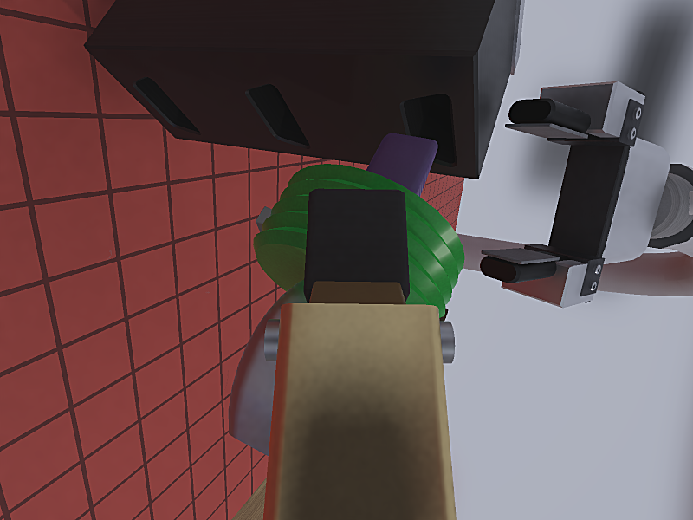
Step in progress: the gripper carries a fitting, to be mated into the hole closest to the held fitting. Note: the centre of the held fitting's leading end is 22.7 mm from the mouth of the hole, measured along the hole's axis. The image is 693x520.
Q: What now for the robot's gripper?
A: Tilt the fitting's back end 5° right and 4° farther from the camera, pivoting on its tip. Turn it 18° counterclockwise, as seen from its back end. Shift the fitting 4 mm right and 11 mm farther from the camera. Then slide it straight in.

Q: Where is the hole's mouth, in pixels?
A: (429, 133)

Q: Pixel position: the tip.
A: (404, 168)

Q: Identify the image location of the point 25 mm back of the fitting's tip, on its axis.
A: (369, 237)

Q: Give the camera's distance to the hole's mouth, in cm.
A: 14.6 cm

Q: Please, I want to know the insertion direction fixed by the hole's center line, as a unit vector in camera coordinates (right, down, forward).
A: [0.34, -0.89, 0.29]

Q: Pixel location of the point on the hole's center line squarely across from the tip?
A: (409, 189)

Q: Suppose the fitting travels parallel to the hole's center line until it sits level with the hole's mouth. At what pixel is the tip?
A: (426, 108)
